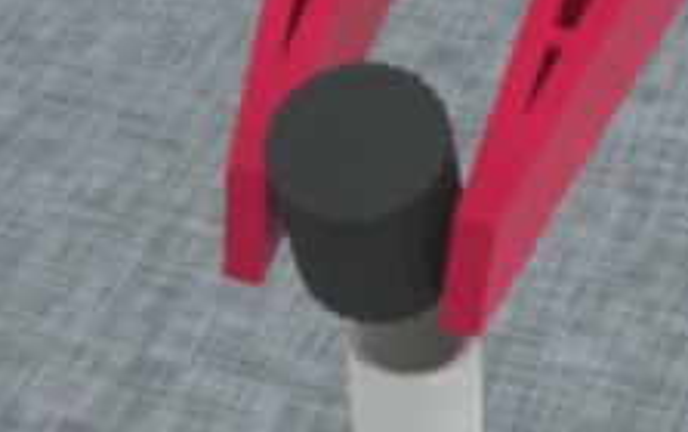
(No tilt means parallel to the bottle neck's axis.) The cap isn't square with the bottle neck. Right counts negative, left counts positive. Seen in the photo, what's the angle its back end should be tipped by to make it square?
-5.5°
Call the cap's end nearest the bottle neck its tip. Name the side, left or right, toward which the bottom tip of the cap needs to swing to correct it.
left
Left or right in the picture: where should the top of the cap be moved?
Right
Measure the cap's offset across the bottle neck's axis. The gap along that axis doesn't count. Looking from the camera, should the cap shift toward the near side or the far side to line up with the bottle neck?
Near side
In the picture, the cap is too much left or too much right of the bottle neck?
Too much left
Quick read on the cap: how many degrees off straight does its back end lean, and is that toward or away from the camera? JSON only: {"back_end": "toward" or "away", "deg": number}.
{"back_end": "toward", "deg": 16.8}
